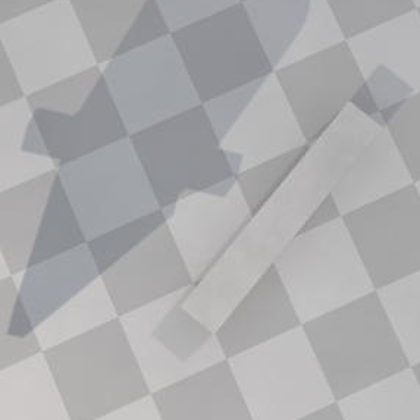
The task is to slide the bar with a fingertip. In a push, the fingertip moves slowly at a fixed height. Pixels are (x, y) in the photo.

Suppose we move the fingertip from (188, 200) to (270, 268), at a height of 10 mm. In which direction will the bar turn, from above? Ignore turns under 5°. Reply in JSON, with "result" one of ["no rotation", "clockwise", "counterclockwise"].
{"result": "counterclockwise"}
